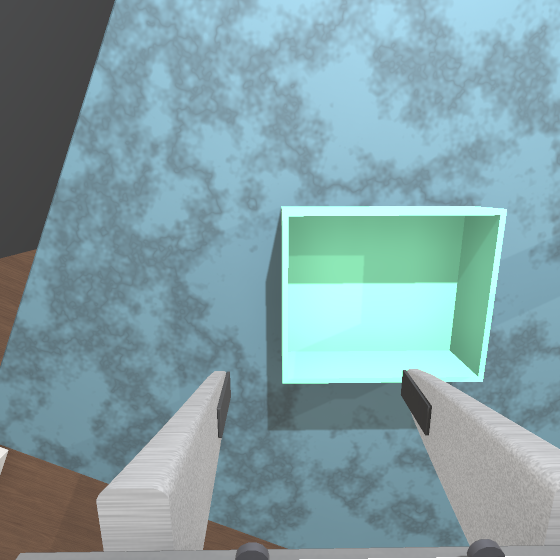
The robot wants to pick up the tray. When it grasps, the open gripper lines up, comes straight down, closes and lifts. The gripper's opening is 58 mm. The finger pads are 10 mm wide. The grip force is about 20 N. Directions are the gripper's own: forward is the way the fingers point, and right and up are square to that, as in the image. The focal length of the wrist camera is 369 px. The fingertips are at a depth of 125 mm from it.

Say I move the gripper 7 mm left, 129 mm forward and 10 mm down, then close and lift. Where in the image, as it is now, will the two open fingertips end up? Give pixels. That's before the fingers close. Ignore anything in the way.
(242, 300) and (327, 299)

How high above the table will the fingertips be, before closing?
54 mm

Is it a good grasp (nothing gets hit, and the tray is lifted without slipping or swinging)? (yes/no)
no
